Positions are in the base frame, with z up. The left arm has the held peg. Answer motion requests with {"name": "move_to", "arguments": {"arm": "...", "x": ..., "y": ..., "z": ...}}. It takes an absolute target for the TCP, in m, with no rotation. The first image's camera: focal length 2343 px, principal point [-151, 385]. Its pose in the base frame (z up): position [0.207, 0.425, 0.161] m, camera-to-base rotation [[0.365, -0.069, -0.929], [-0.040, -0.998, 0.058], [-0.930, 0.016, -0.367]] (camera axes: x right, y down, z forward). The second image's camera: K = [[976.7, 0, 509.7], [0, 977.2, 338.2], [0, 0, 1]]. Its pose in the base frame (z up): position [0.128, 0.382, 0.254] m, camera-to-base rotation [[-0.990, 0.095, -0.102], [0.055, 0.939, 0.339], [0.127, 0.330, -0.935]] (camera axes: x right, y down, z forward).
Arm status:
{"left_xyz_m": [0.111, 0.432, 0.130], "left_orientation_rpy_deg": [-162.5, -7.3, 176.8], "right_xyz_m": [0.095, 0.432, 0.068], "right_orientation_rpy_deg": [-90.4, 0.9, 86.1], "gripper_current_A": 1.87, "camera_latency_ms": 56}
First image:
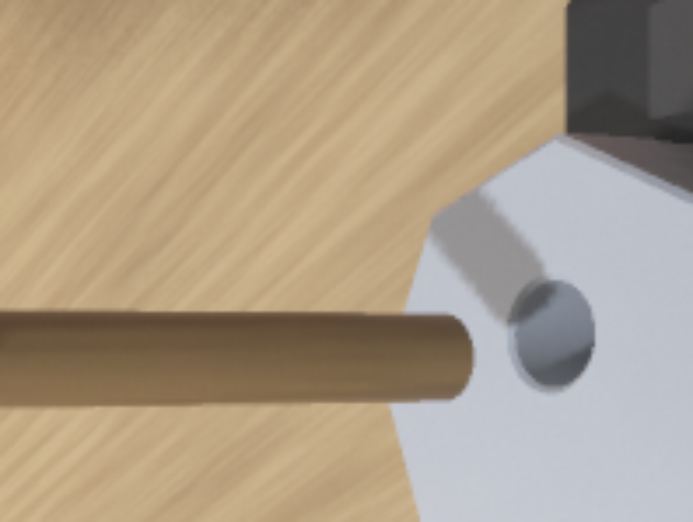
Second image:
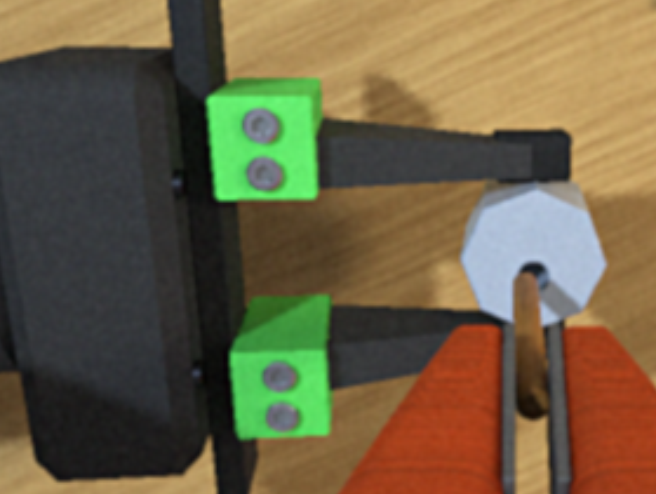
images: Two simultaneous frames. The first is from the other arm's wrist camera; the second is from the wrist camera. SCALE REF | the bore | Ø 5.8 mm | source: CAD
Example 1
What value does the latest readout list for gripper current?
1.87 A
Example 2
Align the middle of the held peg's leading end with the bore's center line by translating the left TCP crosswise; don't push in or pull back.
{"name": "move_to", "arguments": {"arm": "left", "x": 0.109, "y": 0.433, "z": 0.130}}
